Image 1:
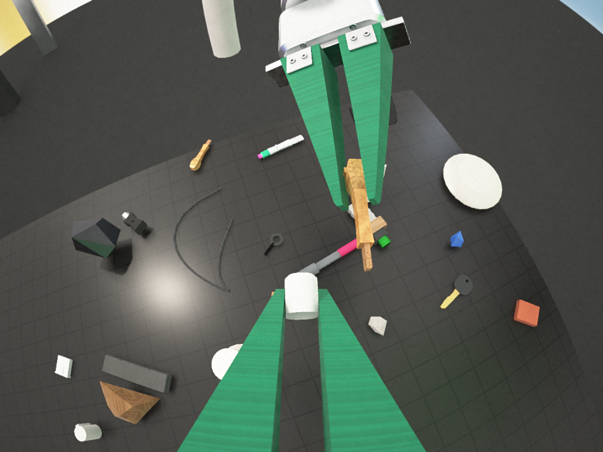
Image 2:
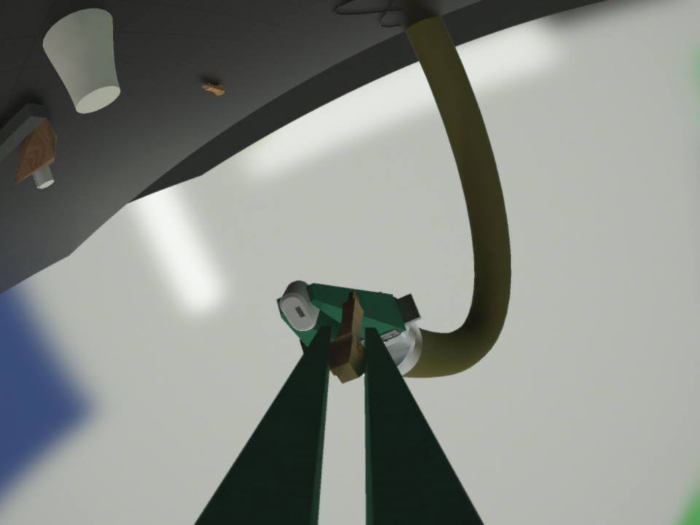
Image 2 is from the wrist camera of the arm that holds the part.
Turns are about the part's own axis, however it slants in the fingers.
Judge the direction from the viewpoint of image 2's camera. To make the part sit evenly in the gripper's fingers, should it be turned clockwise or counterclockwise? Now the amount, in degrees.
30 degrees clockwise
